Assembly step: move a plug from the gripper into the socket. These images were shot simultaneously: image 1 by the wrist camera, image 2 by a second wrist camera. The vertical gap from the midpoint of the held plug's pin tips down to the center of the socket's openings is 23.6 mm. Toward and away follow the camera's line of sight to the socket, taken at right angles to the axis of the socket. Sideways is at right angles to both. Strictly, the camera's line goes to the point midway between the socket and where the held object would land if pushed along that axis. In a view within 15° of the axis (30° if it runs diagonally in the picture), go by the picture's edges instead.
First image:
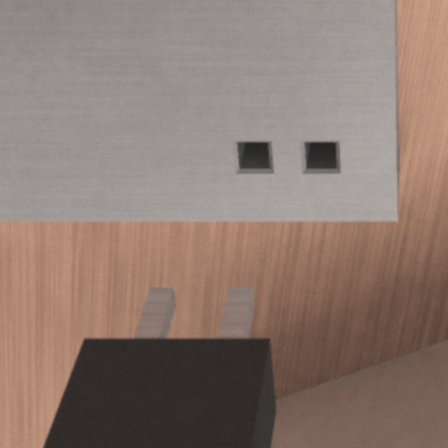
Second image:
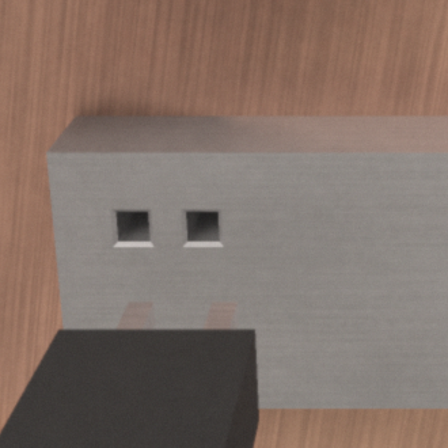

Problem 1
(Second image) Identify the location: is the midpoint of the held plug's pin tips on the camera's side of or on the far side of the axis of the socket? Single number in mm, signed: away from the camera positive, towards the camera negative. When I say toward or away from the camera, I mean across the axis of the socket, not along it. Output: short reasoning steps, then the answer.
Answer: The second image: leading end at [183, 313], socket at [167, 228]
The first image: leading end at [202, 296], socket at [286, 157]
Let g be the gap along the axis, d the offset away from the second image's camera, and s the offset to the right in the second image
s ≈ 5.0 mm
In the second image it looks 6.7 mm out along the axis: 0.45 g + 0.89 d - 0.03 s = 6.7
In the first image it looks 15.4 mm out along the axis: 0.55 g - 0.82 d - 0.17 s = 15.4
Solving: g = 23.4 mm, d = -4.1 mm
Answer: -4.1
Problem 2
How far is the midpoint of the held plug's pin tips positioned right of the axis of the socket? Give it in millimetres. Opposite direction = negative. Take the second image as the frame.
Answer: 5.0
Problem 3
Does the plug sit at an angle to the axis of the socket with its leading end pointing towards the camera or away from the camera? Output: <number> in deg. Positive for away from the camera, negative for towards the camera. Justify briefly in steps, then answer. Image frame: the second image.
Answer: If it were straight, the plug would be seen about 30° from end-on
It's seen about 30° from end-on
Its tail end leans 30 - 30 = 0°
Answer: 0
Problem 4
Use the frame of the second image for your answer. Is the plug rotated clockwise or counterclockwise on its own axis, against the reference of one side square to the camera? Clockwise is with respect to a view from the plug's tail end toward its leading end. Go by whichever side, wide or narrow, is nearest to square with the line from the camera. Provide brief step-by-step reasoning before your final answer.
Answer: Across its leading end, its midline runs from [129, 313] to [237, 313]
Square to the camera, that would run from [132, 295] to [234, 330]
So it's rolled about 22° counterclockwise
Answer: Counterclockwise
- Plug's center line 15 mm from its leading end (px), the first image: [175, 402]
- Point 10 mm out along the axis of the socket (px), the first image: [277, 206]
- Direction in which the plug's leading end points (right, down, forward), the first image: [0.00, -0.50, 0.87]
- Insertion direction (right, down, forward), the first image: [0.00, -0.50, 0.87]
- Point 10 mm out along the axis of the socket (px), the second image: [149, 266]
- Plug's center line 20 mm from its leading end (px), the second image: [139, 430]
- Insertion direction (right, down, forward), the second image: [0.00, -0.30, 0.95]
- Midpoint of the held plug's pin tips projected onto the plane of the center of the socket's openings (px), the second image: [221, 214]
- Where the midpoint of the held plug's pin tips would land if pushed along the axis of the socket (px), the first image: [235, 169]
